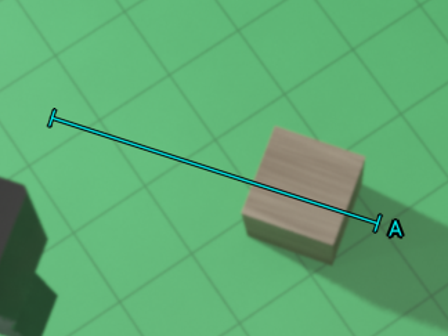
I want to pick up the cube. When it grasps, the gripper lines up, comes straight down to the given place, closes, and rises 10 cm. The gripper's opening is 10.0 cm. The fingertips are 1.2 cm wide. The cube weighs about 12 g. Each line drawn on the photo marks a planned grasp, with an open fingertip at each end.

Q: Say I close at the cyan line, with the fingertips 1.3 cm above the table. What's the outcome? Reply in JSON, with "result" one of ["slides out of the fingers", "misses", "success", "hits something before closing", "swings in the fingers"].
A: {"result": "success"}
